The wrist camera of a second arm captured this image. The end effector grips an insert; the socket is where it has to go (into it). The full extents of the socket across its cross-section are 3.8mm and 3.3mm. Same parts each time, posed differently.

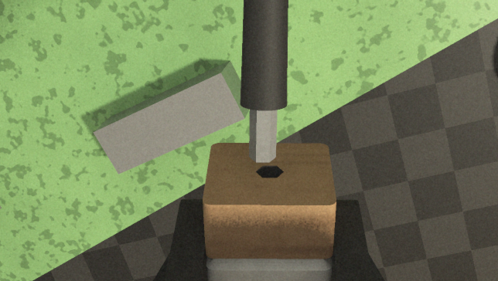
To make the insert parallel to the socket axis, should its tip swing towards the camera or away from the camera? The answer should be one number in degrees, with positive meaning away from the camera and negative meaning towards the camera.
5

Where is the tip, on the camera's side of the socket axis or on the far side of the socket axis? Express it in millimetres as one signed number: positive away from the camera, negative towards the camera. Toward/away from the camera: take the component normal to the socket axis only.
-1

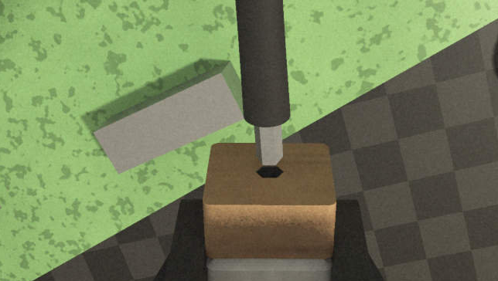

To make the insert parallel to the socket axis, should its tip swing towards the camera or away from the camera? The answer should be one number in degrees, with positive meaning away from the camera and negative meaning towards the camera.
-15

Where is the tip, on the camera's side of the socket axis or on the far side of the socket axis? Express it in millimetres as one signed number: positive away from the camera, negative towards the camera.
0

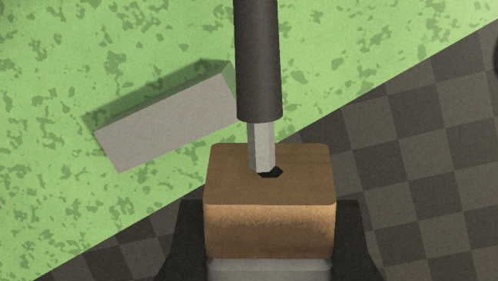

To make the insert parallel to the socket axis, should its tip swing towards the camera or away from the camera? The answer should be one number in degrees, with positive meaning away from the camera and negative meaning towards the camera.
2

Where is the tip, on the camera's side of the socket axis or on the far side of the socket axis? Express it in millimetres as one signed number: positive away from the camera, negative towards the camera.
-1

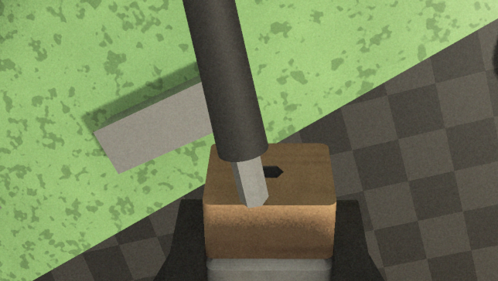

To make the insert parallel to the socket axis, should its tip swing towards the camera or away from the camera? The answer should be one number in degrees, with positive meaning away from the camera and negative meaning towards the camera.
-6

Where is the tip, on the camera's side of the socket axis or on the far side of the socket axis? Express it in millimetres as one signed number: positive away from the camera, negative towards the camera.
-10

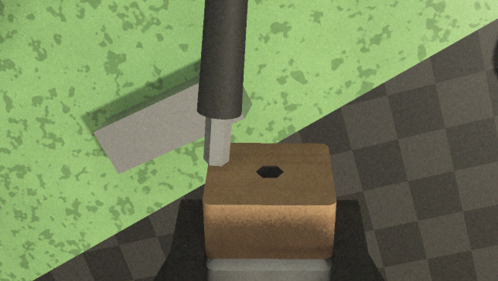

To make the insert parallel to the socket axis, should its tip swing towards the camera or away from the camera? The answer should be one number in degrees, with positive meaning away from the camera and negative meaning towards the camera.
0

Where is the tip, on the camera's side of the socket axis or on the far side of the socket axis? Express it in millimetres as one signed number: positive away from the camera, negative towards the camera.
3

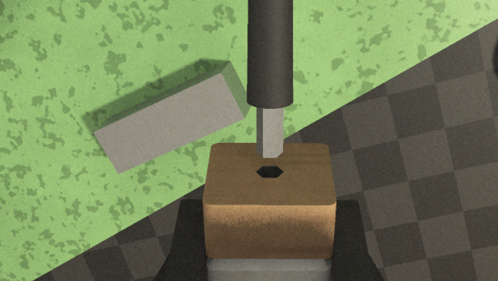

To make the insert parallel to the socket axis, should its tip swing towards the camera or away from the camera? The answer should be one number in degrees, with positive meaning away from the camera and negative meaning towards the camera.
0

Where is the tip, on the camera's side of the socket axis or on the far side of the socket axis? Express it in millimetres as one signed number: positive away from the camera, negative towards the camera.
0

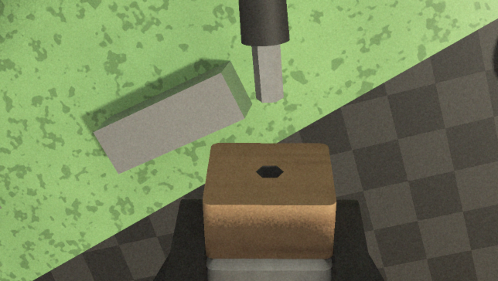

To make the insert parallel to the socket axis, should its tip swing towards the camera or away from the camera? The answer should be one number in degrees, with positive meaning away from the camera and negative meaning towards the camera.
4

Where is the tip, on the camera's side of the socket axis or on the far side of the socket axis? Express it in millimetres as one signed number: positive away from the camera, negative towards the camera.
0

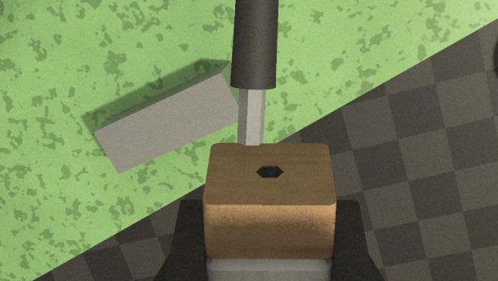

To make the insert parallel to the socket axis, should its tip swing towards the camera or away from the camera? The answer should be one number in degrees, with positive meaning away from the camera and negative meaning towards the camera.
13

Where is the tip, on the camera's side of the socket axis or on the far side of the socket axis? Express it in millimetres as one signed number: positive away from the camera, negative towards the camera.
0
